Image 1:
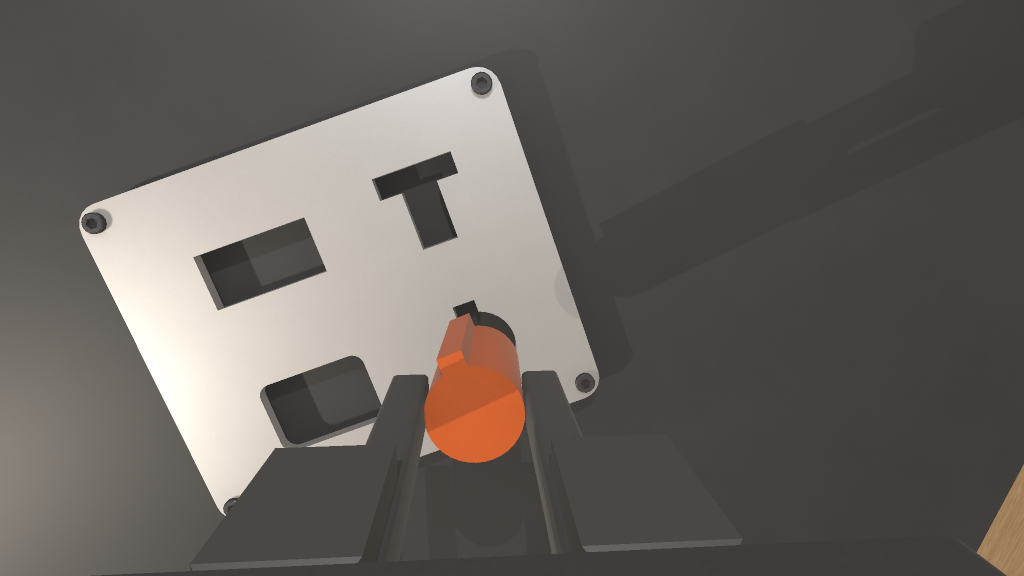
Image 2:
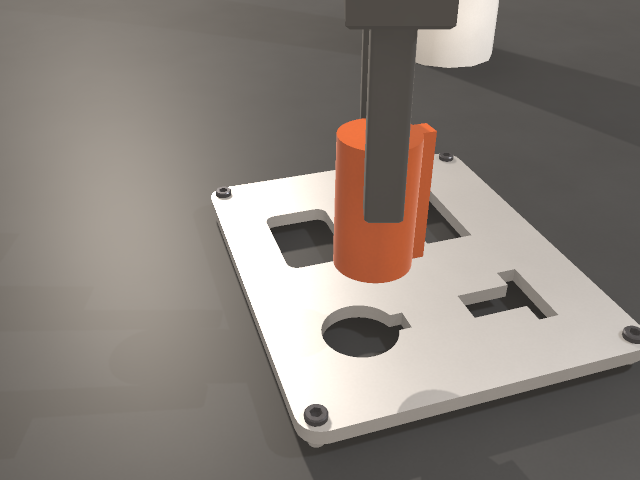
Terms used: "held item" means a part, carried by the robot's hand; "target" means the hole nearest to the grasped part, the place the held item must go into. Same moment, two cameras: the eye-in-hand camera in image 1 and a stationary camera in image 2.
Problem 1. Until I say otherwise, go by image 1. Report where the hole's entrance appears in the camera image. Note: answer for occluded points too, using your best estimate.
(479, 347)
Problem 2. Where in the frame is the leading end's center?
(479, 364)
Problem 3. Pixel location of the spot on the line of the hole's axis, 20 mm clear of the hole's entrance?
(480, 366)
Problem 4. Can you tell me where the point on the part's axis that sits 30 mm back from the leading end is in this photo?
(475, 400)
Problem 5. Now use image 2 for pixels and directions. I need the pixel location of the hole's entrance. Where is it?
(360, 330)
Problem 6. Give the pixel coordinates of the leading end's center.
(372, 260)
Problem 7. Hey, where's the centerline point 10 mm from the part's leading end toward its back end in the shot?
(374, 231)
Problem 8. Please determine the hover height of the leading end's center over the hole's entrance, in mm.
26.4 mm
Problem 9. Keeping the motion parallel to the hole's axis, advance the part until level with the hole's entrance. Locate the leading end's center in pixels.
(368, 329)
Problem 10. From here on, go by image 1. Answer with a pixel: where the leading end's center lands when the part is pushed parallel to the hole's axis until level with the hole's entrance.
(479, 339)
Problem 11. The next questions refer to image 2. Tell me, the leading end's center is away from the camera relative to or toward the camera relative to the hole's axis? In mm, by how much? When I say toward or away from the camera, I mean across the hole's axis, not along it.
Away, 0.4 mm
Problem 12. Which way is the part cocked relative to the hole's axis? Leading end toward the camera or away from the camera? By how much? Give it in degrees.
Toward, 2 degrees
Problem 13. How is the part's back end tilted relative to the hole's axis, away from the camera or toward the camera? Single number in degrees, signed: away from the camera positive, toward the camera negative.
2
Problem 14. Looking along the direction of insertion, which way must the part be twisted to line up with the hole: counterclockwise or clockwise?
clockwise
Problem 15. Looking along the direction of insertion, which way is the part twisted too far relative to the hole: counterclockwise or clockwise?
counterclockwise
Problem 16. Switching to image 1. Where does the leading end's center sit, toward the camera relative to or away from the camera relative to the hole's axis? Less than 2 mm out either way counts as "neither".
Toward
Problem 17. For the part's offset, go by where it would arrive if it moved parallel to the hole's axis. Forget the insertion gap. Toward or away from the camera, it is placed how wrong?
Too much toward the camera
